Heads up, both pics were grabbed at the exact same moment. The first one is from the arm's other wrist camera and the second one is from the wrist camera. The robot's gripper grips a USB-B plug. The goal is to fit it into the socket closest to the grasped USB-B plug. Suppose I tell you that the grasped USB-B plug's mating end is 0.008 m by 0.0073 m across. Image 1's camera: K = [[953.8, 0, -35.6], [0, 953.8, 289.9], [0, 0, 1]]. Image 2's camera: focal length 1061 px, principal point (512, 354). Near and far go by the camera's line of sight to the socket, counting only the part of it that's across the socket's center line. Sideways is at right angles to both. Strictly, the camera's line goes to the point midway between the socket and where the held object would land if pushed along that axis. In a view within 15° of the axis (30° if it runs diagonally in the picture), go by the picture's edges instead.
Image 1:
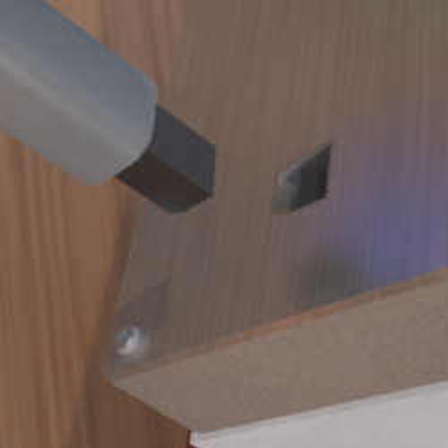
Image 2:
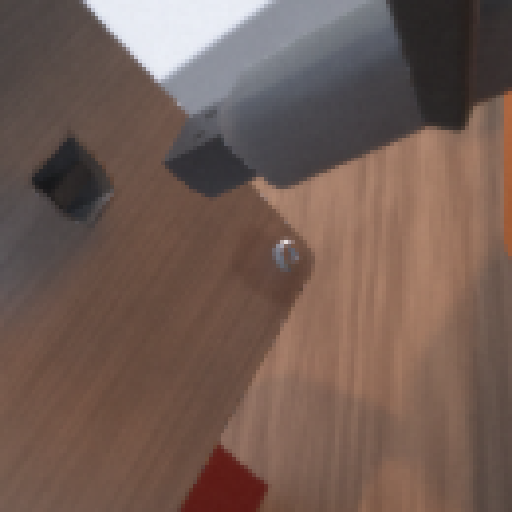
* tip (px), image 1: (194, 185)
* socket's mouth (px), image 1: (301, 181)
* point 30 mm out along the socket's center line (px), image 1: (129, 47)
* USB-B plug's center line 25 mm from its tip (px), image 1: (39, 78)
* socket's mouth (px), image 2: (77, 182)
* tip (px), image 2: (196, 162)
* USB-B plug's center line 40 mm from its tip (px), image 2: (458, 34)
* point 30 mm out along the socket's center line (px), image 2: (240, 98)
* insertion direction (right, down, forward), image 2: [-0.80, 0.19, 0.57]
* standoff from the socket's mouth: 11.9 mm
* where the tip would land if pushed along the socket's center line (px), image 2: (137, 190)
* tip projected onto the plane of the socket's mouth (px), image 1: (258, 232)
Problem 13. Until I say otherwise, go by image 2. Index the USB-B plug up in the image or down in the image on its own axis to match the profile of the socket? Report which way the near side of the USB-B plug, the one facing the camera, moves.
up
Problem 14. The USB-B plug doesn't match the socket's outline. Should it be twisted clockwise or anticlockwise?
clockwise
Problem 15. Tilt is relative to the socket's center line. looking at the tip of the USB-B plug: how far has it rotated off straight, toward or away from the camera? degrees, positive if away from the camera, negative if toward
-2°
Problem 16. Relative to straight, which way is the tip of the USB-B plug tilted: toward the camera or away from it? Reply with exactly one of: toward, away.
toward
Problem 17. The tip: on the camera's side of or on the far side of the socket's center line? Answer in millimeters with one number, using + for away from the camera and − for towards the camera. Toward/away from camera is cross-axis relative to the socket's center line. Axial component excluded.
7.3
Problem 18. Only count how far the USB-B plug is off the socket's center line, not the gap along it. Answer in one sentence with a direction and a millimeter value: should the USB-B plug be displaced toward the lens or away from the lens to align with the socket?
It should be displaced 7.3 mm toward the lens.
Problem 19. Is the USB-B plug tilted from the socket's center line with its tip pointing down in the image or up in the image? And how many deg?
0°
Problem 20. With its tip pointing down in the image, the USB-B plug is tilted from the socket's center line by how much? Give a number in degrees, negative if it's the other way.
0
